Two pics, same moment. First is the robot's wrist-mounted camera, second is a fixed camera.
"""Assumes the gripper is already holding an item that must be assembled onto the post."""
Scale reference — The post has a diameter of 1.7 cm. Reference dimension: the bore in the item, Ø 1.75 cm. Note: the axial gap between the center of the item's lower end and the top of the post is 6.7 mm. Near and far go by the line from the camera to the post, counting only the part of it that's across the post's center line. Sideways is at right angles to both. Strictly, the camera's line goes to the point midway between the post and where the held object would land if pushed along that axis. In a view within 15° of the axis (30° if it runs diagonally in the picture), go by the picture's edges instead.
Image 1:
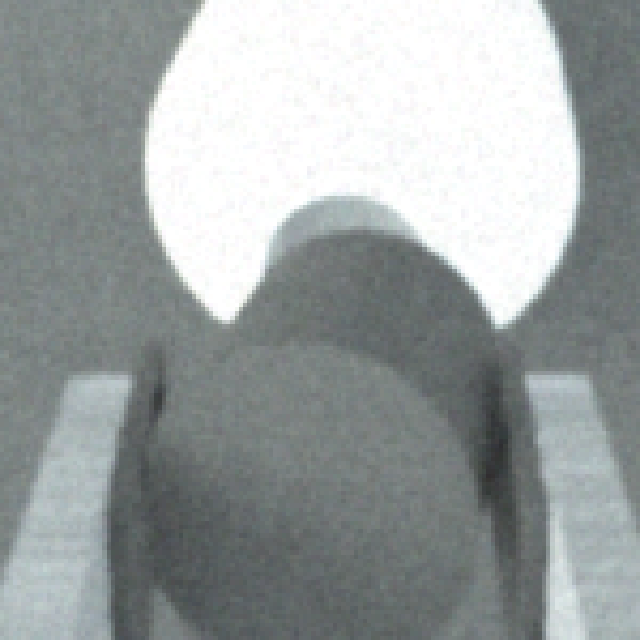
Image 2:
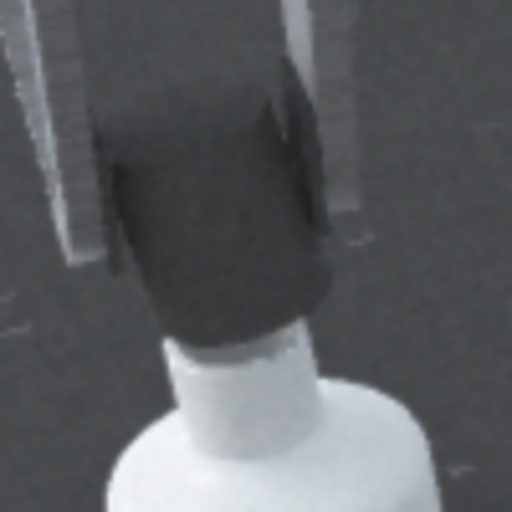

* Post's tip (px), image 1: (347, 273)
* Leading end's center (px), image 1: (367, 365)
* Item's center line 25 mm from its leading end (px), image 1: (307, 508)
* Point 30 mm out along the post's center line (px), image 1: (318, 481)
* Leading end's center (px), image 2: (247, 303)
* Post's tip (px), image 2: (234, 333)
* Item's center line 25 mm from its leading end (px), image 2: (181, 125)
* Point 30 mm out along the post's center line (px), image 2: (186, 129)
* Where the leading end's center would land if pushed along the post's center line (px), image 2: (258, 347)
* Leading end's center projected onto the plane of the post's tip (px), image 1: (371, 325)
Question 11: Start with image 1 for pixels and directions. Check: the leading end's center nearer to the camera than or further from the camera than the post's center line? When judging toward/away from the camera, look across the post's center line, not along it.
Further
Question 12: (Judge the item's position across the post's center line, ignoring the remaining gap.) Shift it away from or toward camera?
Toward
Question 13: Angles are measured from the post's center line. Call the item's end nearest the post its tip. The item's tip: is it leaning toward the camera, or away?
away
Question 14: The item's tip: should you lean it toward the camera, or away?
toward
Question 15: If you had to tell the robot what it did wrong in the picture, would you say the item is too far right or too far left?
I'd say it's too far right.
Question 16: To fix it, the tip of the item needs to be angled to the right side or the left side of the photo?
It needs to be angled to the left side.
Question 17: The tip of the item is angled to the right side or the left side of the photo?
It is angled to the right side.
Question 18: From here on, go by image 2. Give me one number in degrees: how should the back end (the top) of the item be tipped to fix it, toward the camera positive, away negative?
+7°
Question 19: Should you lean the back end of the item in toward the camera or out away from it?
toward
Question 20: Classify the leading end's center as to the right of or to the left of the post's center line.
Right
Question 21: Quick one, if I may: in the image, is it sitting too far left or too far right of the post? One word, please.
right
